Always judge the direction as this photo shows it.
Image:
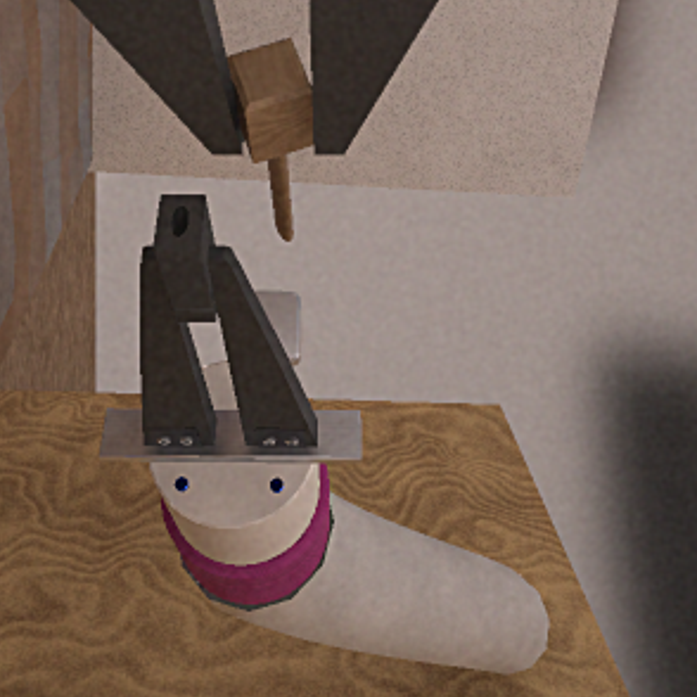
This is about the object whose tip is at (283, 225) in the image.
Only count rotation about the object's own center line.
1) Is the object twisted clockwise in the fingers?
No
